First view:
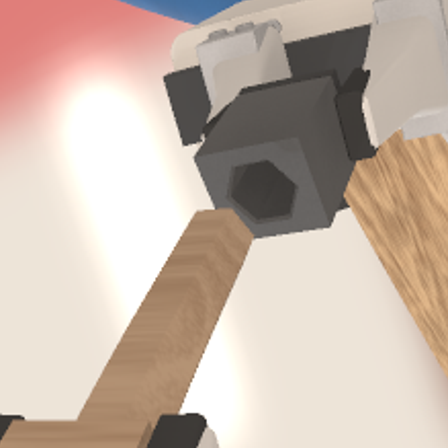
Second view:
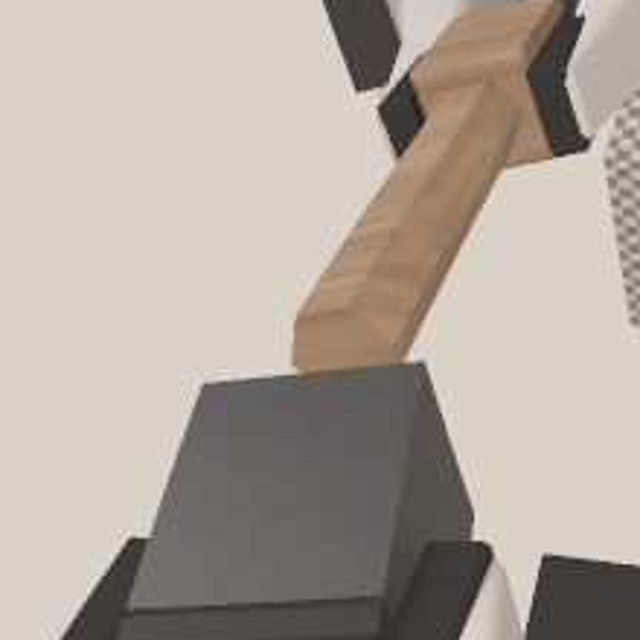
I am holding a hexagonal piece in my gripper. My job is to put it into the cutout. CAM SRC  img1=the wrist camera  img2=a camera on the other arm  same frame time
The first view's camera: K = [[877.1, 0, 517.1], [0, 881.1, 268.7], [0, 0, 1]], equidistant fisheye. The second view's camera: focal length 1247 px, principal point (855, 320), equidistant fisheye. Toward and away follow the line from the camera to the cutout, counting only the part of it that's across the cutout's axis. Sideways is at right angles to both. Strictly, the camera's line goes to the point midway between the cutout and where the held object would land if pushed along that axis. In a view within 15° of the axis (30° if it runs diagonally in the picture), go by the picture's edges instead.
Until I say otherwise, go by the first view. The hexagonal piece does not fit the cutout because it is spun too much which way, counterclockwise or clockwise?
clockwise
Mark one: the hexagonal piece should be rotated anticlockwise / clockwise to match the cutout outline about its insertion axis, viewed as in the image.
anticlockwise
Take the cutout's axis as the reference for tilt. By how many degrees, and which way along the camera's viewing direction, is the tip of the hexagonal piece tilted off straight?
9.4° away from the camera
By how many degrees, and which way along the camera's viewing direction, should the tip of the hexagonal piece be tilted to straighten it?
9.4° toward the camera
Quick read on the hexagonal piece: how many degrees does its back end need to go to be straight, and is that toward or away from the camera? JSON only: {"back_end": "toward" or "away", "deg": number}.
{"back_end": "away", "deg": 9.4}
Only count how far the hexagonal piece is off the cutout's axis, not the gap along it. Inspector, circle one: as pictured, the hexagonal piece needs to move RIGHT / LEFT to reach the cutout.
Right
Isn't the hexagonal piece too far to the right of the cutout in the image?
No
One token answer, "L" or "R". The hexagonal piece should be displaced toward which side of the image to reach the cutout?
R
